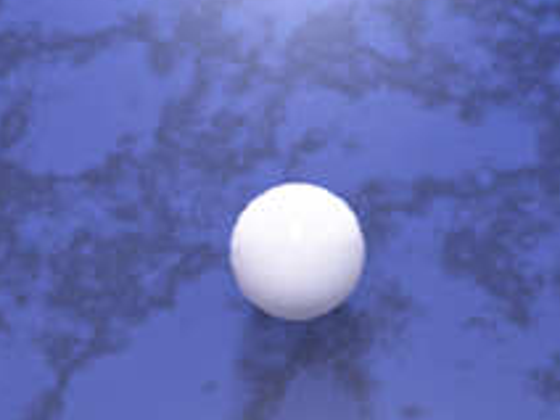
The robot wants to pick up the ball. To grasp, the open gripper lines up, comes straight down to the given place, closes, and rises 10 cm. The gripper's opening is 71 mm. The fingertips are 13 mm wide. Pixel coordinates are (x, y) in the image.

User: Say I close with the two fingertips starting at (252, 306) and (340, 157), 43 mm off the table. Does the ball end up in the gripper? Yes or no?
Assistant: No
